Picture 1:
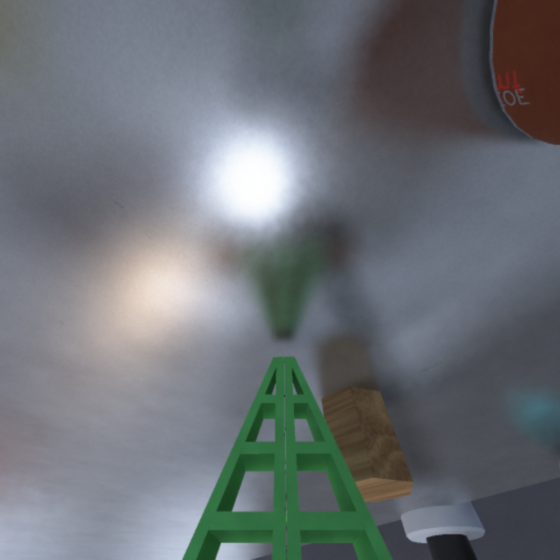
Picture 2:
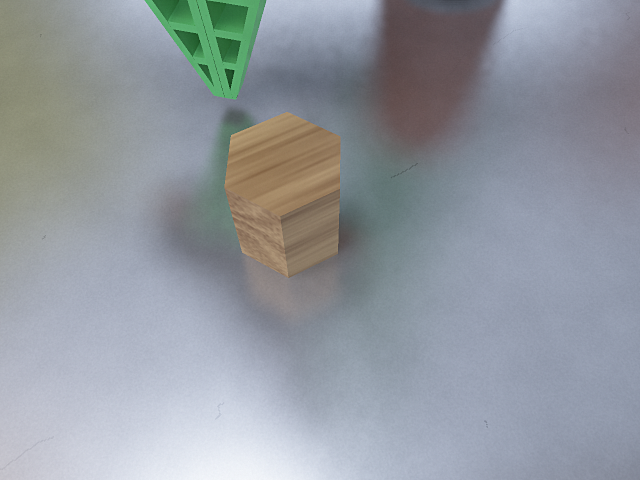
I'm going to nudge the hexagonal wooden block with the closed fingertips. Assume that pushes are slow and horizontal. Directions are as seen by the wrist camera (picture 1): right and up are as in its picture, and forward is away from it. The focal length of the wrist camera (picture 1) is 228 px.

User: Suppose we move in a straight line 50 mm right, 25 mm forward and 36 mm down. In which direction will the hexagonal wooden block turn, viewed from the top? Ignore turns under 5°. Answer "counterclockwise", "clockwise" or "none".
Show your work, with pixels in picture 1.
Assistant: The push goes from (284, 362) to (372, 411).
In picture 1, it goes mostly right.
The center of mass is at (360, 441). Projected to the push's height, it's at (354, 417).
The push's line passes above the center of mass.
Pushing right, above the center of mass, turns it clockwise.
Answer: clockwise

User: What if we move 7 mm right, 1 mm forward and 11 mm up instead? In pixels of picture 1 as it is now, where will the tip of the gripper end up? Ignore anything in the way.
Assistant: (299, 337)

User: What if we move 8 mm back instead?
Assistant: (284, 370)

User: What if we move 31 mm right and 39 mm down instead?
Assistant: (353, 449)

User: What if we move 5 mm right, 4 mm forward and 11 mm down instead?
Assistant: (293, 383)
